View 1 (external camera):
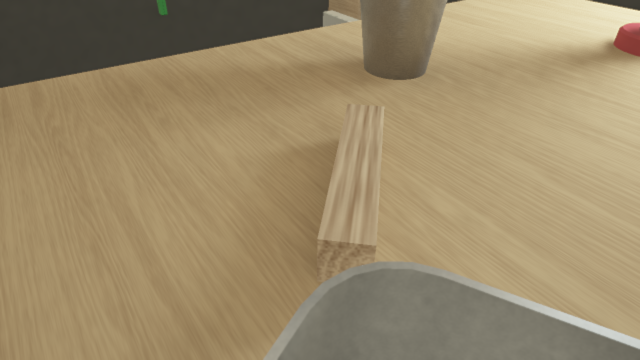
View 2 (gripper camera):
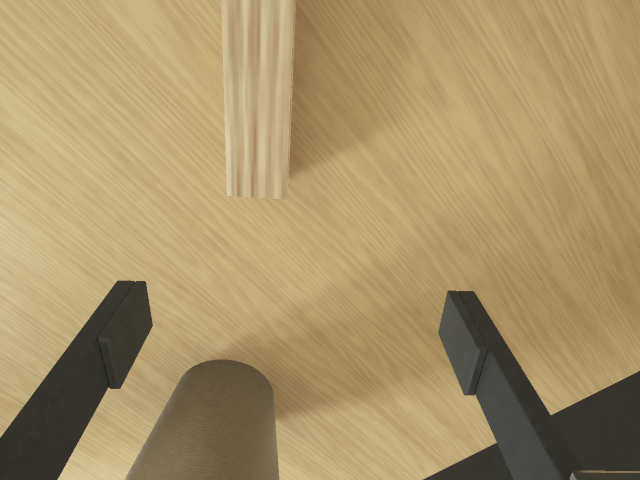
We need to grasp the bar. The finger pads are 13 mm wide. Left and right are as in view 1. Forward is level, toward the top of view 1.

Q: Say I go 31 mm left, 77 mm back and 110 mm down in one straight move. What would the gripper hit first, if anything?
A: The bar
